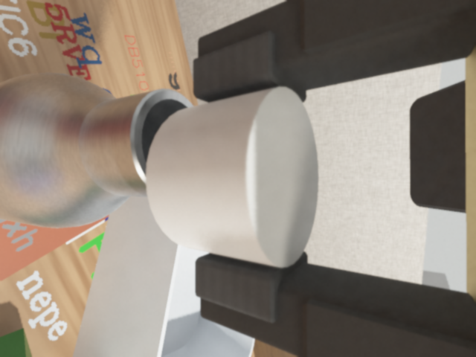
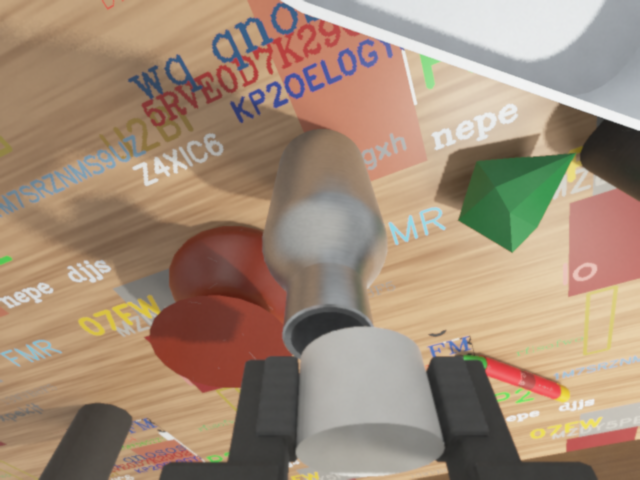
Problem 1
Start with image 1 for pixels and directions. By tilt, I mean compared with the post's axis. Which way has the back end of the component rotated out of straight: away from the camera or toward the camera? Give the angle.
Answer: Toward the camera, 6°

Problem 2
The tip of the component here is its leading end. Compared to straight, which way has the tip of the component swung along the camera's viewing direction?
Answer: Away from the camera

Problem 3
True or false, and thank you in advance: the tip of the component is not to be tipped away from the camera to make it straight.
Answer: True

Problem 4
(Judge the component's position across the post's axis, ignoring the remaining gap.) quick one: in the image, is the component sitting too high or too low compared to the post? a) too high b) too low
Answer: b

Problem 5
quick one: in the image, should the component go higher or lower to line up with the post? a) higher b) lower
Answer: a

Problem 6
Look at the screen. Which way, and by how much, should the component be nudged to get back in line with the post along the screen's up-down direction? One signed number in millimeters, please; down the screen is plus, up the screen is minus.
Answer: -8.0 mm
